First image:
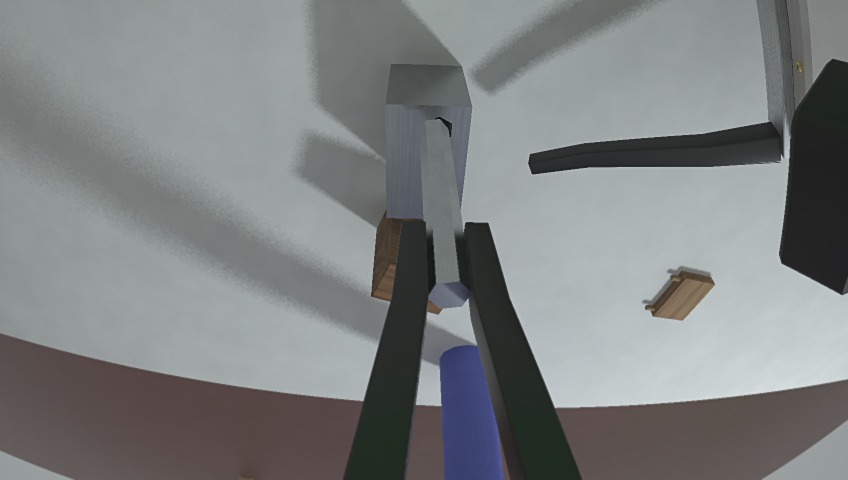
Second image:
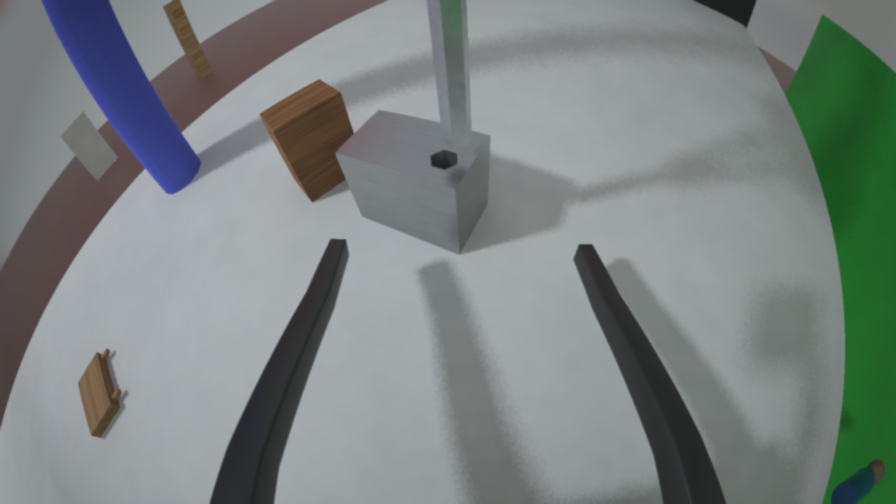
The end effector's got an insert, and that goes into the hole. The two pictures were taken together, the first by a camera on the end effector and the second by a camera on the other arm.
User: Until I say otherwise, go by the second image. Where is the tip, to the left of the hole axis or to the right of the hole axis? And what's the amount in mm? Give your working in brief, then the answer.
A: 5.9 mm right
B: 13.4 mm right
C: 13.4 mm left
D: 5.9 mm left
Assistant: Tip at (457, 139), hole at (444, 159)
Gap along the axis ≈ 10.6 mm
Pushed straight in, it lands at (458, 158)
Its miss has a component of 14.3 px right
Scale that way ≈ 2.41 px/mm
Offset = 14.3 / 2.41 = 5.9 mm
So: A
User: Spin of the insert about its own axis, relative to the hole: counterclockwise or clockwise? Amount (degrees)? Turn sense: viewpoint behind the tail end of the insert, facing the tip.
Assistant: clockwise, 21 degrees
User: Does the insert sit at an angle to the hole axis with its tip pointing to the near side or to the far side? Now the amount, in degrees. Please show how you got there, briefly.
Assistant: If it were straight, the insert would be seen about 51° from end-on
It's seen about 50° from end-on
Its tail end leans 51 - 50 = 1° to the near side, so its tip points to the far side
So: far side, 1 degree
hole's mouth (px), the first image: (438, 129)
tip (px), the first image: (433, 130)
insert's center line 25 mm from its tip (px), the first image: (437, 164)
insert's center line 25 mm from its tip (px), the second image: (453, 85)
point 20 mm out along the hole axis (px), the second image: (440, 121)
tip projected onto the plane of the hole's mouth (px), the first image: (433, 118)
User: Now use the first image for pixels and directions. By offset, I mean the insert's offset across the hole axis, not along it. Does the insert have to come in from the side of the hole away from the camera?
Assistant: No
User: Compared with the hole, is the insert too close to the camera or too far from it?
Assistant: Too close
